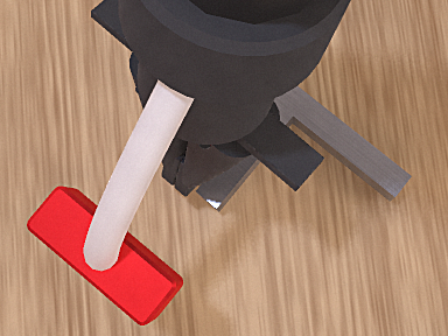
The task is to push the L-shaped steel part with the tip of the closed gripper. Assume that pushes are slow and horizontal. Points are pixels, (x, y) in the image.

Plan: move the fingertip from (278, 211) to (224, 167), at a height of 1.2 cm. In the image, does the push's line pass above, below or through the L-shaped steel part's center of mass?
Below it

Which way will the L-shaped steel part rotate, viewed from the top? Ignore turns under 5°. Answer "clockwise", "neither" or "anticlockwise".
clockwise
